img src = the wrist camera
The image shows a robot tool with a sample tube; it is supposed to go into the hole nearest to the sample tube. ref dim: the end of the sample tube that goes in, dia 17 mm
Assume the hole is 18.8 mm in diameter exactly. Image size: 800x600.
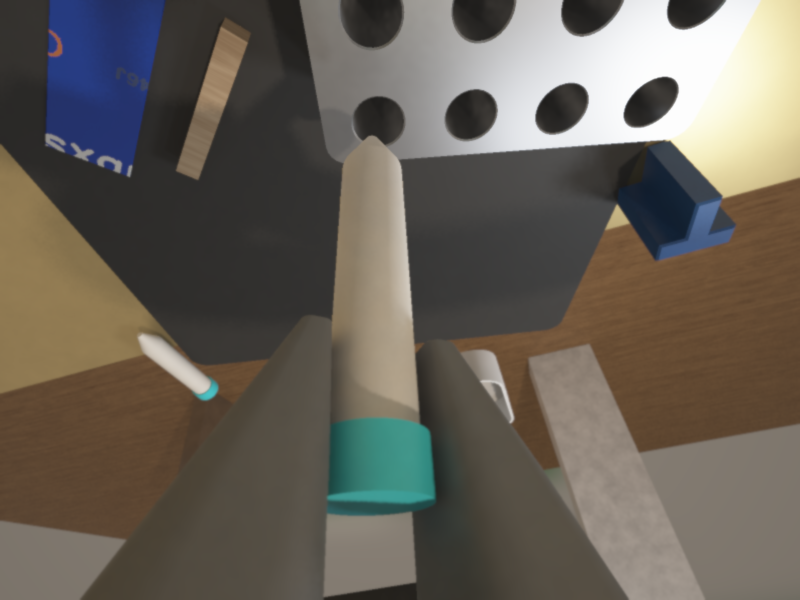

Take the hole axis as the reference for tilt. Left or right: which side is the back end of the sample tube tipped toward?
Left
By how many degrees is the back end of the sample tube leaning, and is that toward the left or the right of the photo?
3°, toward the left.
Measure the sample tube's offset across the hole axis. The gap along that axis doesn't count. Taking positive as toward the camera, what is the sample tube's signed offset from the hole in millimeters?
+8.1 mm
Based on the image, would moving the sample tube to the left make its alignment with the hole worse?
Yes
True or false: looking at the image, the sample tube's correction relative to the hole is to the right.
True
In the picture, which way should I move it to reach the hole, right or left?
right
